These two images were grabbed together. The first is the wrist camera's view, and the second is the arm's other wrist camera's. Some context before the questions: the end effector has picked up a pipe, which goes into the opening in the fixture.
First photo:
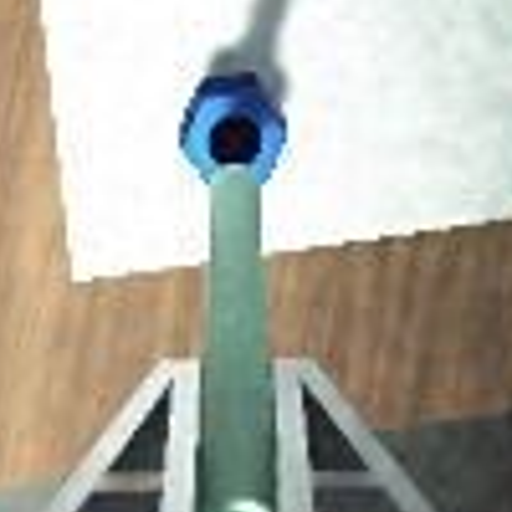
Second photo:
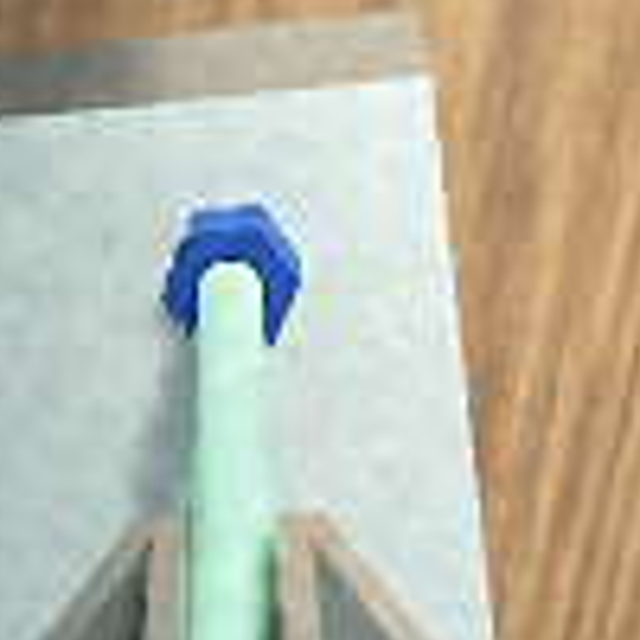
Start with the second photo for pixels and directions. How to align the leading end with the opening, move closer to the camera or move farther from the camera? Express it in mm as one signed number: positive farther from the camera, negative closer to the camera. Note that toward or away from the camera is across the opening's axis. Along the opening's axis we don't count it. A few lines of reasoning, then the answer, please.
The second photo: leading end at (229, 293), opening at (230, 292)
The first photo: leading end at (235, 188), opening at (234, 142)
Let g be the gap along the axis, d the offset away from the second photo's camera, and s the offset to the right in the second photo
s ≈ 0.0 mm
In the second photo it looks 0.1 mm out along the axis: 0.33 g + 0.94 d = 0.1
In the first photo it looks 5.8 mm out along the axis: 0.33 g - 0.9 d - 0.3 s = 5.8
Solving: g = 9.1 mm, d = -3.1 mm
Answer: +3.1
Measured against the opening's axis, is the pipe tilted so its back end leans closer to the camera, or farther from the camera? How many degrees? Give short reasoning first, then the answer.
If it were straight, the pipe would be seen about 20° from end-on
It's seen about 20° from end-on
Its back end leans 20 - 20 = 0°
Answer: 0 degrees
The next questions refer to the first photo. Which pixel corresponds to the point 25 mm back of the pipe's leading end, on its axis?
(235, 265)
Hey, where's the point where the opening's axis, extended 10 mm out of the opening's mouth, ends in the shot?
(238, 167)
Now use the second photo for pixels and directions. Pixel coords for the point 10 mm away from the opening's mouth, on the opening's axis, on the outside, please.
(225, 325)
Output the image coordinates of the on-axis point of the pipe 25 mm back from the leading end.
(230, 387)
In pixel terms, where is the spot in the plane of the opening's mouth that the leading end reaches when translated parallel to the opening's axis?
(234, 264)
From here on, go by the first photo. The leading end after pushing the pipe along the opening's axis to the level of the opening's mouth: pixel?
(231, 164)
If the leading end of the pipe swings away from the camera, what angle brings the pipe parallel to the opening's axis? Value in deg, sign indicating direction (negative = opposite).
-1
